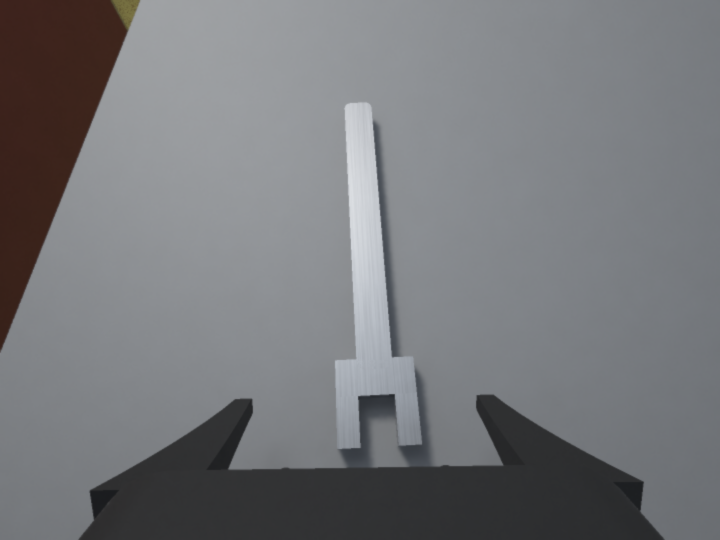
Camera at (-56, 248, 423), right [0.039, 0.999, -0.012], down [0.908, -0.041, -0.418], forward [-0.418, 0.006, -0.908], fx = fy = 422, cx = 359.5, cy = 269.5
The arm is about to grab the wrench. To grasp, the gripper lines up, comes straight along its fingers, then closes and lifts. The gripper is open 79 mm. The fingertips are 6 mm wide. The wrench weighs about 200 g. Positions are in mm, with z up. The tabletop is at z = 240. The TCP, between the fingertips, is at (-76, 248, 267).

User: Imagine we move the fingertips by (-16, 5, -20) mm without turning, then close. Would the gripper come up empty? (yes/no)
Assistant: no
